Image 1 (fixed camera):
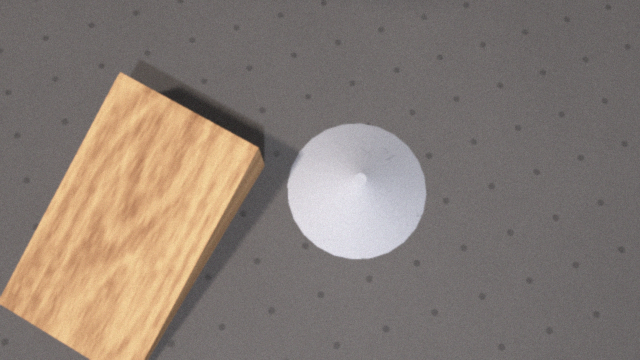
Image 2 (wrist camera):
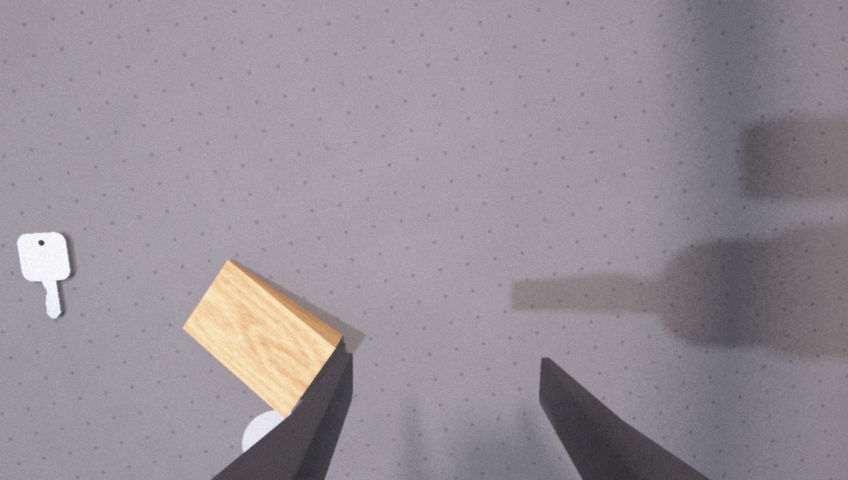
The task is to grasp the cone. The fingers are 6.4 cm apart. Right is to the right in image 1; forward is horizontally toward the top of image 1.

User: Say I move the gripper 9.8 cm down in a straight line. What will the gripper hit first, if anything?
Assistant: Nothing
